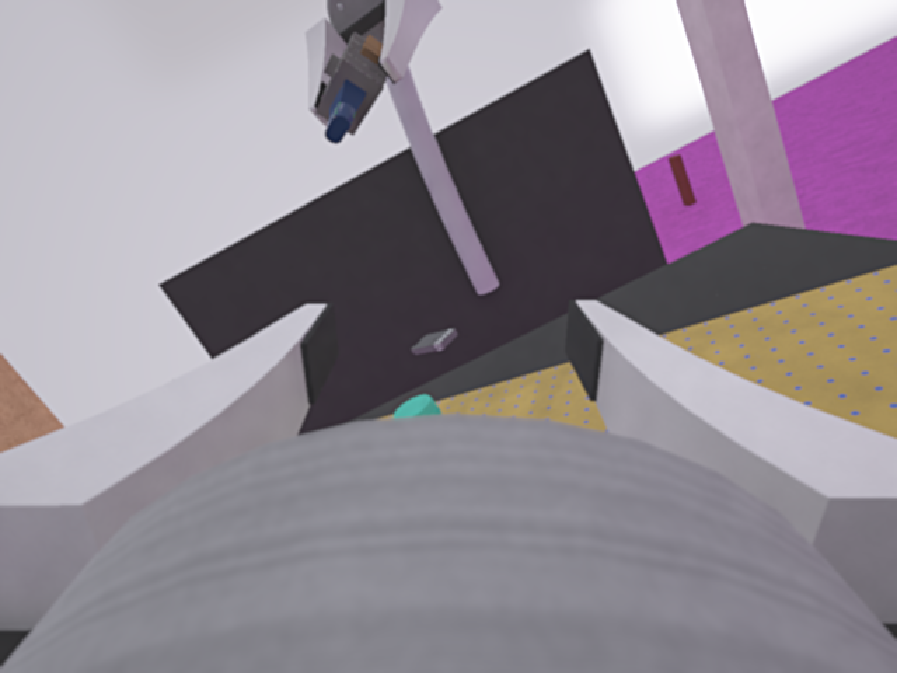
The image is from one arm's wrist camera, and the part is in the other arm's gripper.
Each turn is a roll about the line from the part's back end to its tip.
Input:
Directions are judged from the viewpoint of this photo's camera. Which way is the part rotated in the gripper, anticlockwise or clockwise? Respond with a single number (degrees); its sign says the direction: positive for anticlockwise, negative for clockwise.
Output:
23
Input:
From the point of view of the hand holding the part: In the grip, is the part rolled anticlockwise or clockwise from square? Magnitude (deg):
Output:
23 degrees clockwise
